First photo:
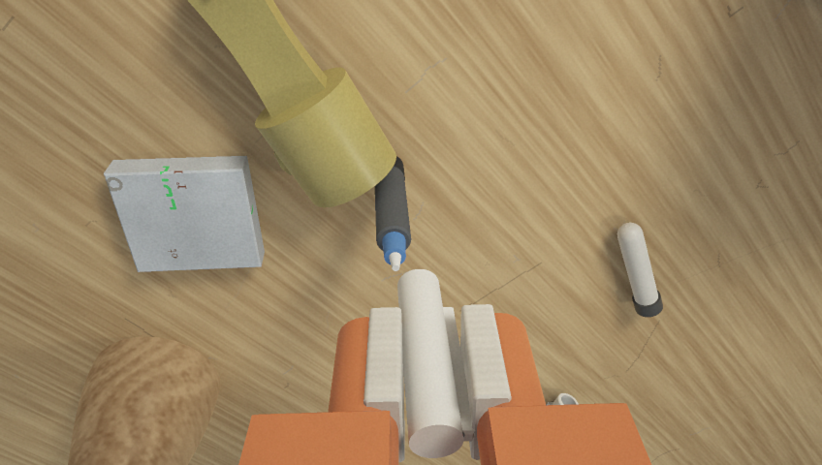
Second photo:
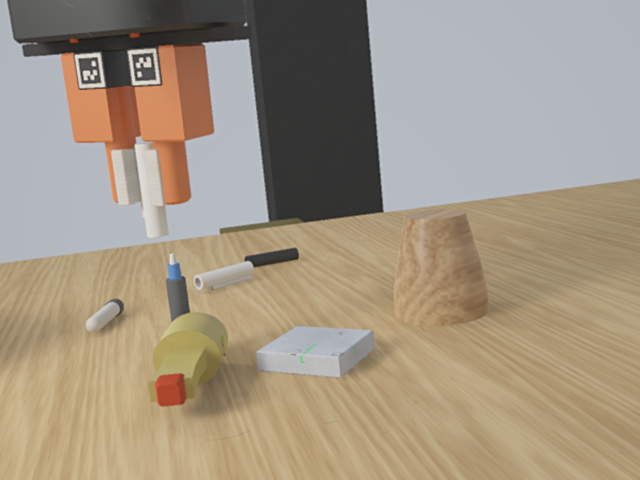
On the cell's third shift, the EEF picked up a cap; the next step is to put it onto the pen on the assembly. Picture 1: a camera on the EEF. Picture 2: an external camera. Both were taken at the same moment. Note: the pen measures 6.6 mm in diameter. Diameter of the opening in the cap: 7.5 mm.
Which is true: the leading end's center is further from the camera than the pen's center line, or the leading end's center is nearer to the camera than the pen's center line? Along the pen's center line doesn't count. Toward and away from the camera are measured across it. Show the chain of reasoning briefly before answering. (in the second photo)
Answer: The second photo: leading end at (158, 235), pen at (172, 254)
The first photo: leading end at (418, 284), pen at (395, 268)
Let g be the gap along the axis, d the offset away from the second photo's camera, and s the offset to the right in the second photo
s ≈ -5.5 mm
In the second photo it looks 9.8 mm out along the axis: 0.98 g + 0.17 d = 9.8
In the first photo it looks 5.3 mm across the axis (right is positive): 0.6 d - 0.8 s = 5.3
Solving: g = 9.7 mm, d = 1.5 mm
=> Further
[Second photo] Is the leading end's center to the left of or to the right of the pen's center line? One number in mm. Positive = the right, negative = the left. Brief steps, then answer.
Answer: Leading end at (158, 235), pen at (172, 254)
Gap along the axis ≈ 9.6 mm
Pushed straight on, it lands at (160, 255)
Its miss has a component of 11.3 px to the left
Scale that way ≈ 2.06 px/mm
Offset = 11.3 / 2.06 = 5.5 mm
=> -5.5
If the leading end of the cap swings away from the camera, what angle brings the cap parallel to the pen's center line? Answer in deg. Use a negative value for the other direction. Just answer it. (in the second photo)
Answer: 0
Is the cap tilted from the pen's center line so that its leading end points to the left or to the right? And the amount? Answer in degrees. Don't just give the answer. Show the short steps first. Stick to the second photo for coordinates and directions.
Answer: Leading end at (158, 235)
30 mm back along its center line: (150, 175)
If it were straight, that would be at (149, 175)
The difference has a component of 0.3 px to the right
At about 2.11 px/mm, that's 0.3 / 2.11 = 0.1 mm
Its back end leans asin(0.1 / 30) = 0° that way
=> 0°
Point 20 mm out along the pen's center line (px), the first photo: (399, 320)
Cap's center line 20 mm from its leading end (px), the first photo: (424, 343)
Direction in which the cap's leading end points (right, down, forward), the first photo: [-0.07, -0.58, 0.81]
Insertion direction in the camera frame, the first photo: [-0.07, -0.58, 0.81]
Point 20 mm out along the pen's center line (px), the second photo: (166, 214)
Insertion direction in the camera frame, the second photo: [0.09, 0.98, 0.19]
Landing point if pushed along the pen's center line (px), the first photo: (415, 260)
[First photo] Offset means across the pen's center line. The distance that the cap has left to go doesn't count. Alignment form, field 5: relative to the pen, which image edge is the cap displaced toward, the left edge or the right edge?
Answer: Right edge
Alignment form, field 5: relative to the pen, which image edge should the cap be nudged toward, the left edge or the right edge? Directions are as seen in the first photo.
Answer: Left edge
